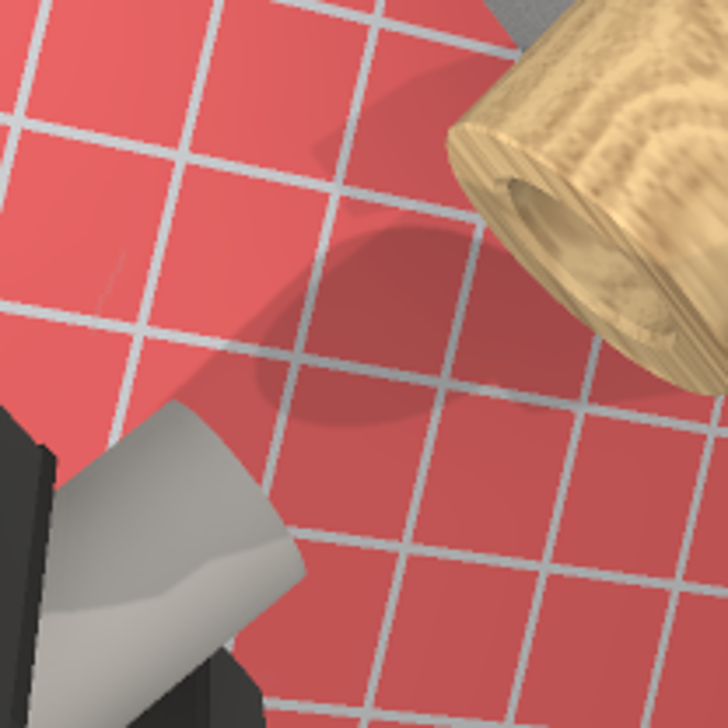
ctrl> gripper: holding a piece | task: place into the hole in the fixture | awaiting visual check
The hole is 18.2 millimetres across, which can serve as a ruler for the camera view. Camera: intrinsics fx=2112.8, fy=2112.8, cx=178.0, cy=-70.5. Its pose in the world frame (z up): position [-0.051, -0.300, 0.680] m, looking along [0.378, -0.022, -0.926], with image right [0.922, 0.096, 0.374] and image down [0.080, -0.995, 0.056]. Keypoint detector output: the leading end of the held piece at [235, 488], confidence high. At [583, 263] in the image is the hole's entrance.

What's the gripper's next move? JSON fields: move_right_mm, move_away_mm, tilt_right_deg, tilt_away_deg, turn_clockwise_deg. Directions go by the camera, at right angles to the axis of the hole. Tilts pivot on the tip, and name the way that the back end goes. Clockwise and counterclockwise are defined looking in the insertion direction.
{"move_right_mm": 7.8, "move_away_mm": -0.6, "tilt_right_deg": 7, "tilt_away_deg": 5, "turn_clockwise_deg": 0}

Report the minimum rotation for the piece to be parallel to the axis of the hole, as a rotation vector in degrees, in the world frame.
[1, -1, 9]

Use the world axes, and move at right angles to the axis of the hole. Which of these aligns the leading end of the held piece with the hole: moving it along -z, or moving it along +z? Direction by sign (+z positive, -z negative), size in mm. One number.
4.5

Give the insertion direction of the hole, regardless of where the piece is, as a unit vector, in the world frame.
[0.69, 0.72, 0.00]

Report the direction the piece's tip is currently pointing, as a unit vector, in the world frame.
[0.79, 0.61, -0.02]

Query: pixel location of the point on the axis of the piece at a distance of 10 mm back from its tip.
[138, 567]

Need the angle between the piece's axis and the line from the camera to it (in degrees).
80

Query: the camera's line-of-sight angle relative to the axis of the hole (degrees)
75

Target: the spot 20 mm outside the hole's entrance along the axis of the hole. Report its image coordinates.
[421, 435]

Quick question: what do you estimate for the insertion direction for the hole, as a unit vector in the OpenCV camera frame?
[0.71, -0.66, 0.24]

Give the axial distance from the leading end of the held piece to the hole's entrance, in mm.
33.7

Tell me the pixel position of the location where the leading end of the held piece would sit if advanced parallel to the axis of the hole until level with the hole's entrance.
[512, 199]
